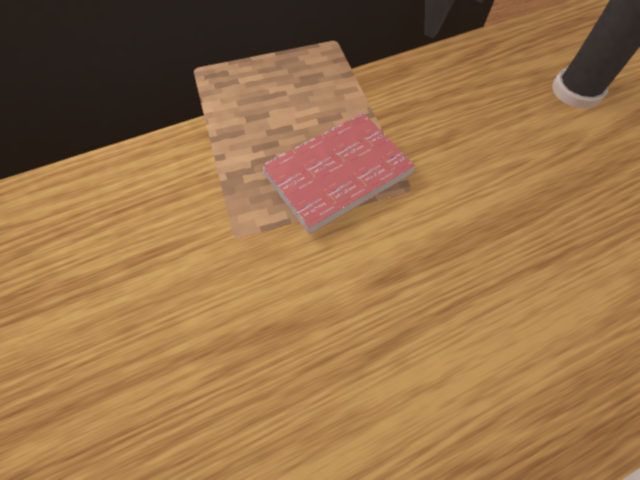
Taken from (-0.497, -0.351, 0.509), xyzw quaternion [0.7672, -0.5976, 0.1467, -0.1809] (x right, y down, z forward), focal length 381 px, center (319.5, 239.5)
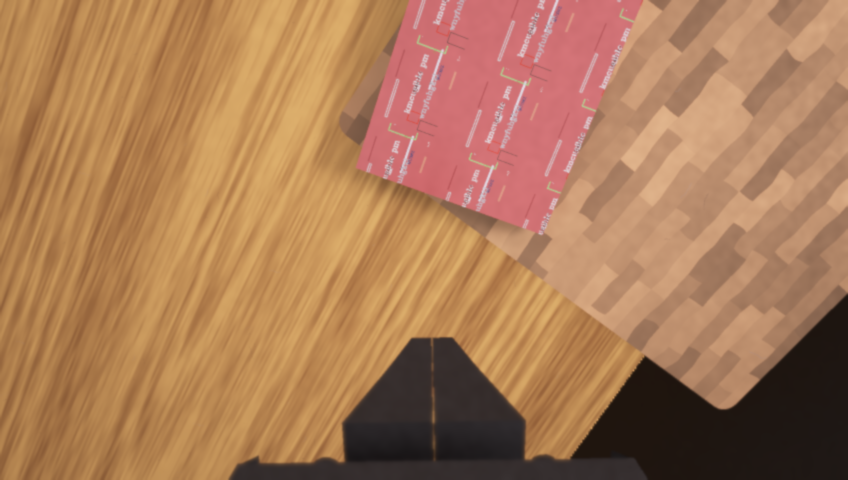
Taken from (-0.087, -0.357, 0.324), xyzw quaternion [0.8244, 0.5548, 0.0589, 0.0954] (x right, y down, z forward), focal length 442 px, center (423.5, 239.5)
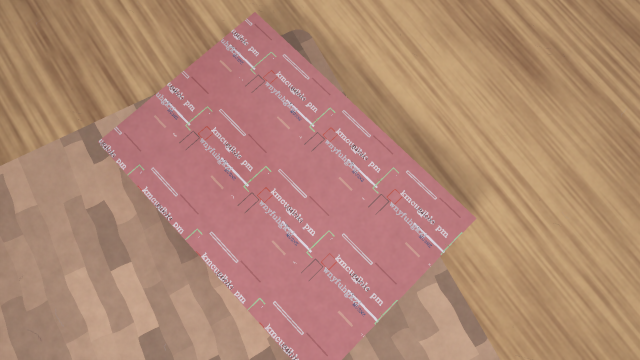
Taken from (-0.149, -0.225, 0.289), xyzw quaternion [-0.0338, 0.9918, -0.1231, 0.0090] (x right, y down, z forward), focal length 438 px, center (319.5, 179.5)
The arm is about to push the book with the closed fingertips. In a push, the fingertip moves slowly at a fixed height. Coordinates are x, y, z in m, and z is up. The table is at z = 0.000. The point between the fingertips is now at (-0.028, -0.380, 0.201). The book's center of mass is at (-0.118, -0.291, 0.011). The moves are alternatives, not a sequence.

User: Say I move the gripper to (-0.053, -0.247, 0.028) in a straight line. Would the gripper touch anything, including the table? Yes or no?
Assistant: No

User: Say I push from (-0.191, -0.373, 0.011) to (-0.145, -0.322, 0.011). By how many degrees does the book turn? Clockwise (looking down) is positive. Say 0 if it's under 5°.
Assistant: 0

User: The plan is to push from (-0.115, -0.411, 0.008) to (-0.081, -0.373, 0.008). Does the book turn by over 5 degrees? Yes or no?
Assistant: Yes
